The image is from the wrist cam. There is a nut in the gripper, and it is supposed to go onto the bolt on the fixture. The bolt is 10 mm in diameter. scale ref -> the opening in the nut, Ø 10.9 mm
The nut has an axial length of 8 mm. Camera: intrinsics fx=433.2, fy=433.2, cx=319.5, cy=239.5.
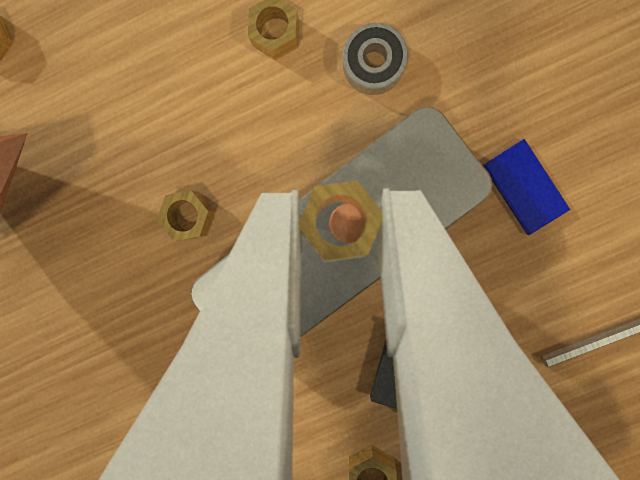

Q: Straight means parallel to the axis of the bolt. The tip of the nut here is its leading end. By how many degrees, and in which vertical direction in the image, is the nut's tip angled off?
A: 7° down

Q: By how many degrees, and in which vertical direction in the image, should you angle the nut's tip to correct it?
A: 7° up
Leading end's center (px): (339, 225)
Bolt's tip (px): (349, 223)
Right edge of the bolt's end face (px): (369, 223)
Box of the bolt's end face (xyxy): [329, 203, 369, 242]

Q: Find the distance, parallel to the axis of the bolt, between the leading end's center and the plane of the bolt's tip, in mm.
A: Unclear from nearly end-on: about 0 to 9 mm. A side view would settle it.
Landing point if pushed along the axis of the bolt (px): (340, 224)
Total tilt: 8°
